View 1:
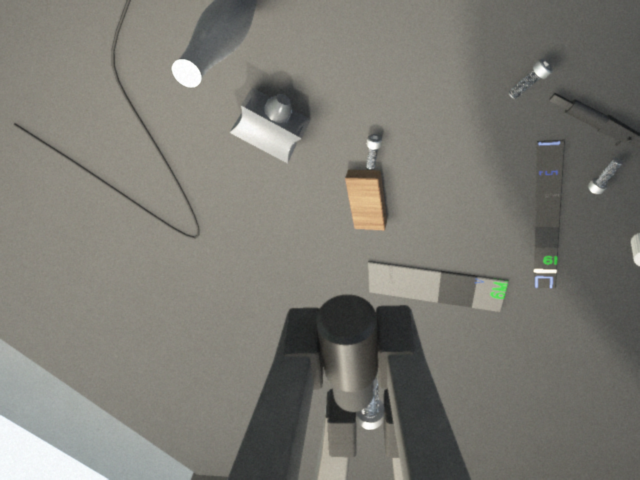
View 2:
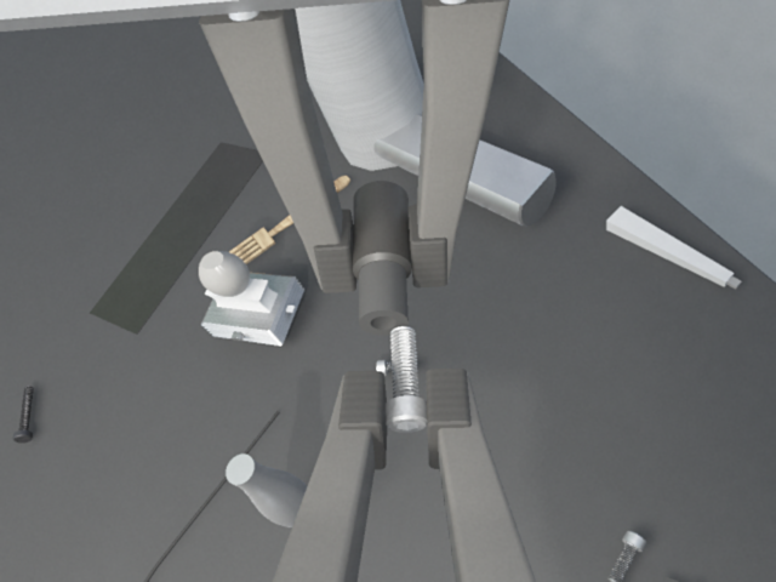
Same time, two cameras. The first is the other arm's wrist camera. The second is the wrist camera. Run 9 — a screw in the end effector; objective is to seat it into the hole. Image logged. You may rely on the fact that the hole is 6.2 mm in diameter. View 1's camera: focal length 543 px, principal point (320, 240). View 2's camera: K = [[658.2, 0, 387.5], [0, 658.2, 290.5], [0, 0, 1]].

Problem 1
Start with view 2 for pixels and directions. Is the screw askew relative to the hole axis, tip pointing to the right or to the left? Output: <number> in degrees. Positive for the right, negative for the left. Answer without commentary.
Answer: 0

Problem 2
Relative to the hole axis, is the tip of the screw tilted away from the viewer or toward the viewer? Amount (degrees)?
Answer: Toward, 1 deg

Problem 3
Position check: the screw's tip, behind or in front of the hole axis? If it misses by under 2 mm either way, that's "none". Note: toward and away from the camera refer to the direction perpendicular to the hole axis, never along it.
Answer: Behind

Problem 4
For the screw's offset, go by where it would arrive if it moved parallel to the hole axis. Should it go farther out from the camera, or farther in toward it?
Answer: Farther in toward the camera, 3.4 mm.

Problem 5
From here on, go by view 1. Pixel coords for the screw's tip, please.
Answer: (368, 382)

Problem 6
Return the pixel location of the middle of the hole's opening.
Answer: (353, 392)

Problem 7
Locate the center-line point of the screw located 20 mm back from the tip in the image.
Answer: (370, 411)

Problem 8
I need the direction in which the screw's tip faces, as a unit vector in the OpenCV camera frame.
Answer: [-0.10, -0.67, -0.74]

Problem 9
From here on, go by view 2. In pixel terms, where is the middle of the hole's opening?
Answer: (383, 323)

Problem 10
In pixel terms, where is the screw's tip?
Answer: (402, 332)

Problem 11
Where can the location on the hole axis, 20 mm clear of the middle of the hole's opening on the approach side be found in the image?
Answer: (385, 402)

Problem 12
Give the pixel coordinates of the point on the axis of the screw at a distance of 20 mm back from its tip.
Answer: (406, 411)

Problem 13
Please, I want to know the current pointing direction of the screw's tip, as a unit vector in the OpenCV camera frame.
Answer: [-0.03, -0.84, 0.54]

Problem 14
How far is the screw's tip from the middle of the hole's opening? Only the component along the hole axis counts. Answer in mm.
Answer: 0.7 mm

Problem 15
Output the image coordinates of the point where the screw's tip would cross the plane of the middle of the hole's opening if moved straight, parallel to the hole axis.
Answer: (402, 329)

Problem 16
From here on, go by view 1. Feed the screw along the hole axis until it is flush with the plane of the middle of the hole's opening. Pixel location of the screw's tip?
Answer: (368, 381)

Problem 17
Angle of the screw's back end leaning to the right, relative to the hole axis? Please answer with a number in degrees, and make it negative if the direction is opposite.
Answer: 0
